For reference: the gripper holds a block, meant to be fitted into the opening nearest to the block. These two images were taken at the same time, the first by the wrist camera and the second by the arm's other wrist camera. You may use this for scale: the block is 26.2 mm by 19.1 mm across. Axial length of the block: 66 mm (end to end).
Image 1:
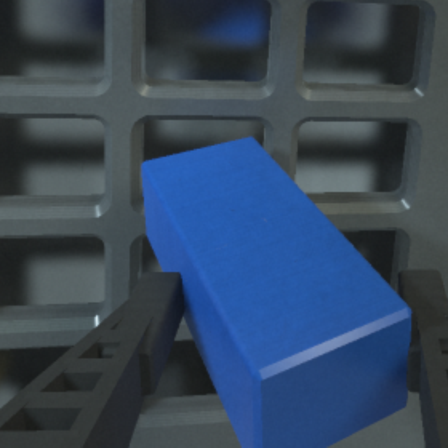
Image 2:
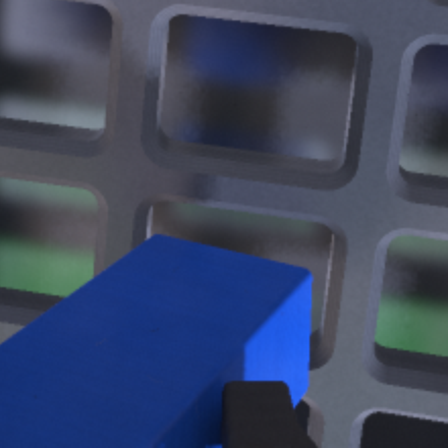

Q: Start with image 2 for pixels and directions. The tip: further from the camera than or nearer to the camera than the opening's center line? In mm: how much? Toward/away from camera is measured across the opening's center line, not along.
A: nearer, 0.2 mm
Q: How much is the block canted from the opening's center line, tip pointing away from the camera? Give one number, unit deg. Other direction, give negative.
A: 0
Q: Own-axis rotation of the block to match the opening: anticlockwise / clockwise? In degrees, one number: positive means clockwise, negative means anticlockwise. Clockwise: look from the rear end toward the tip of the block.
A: +5
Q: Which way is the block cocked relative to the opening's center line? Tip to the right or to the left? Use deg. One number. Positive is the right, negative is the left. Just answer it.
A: +20
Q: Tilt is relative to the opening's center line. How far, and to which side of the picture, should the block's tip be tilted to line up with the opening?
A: 20° to the left
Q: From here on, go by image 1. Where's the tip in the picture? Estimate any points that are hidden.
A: (200, 184)
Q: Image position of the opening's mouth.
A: (202, 166)
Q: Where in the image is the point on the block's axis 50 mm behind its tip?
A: (292, 323)
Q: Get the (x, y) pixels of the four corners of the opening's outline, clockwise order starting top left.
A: (139, 122), (266, 123), (261, 208), (138, 209)
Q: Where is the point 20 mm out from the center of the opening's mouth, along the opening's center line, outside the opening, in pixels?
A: (198, 209)
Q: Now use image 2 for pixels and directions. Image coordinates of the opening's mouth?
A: (233, 282)
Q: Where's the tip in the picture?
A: (229, 308)
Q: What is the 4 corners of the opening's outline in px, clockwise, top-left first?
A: (147, 203), (336, 230), (319, 362), (136, 332)
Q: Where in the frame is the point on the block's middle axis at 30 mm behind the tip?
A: (129, 405)
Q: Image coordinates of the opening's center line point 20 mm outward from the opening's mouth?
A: (223, 351)
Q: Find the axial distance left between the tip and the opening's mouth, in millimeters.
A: 8.4 mm
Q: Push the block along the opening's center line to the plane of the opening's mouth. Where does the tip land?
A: (233, 281)
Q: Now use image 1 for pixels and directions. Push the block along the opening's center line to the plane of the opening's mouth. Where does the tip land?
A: (202, 167)
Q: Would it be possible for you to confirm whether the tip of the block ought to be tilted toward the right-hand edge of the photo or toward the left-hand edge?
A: It ought to be tilted toward the right-hand edge.
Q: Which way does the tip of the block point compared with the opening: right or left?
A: Left
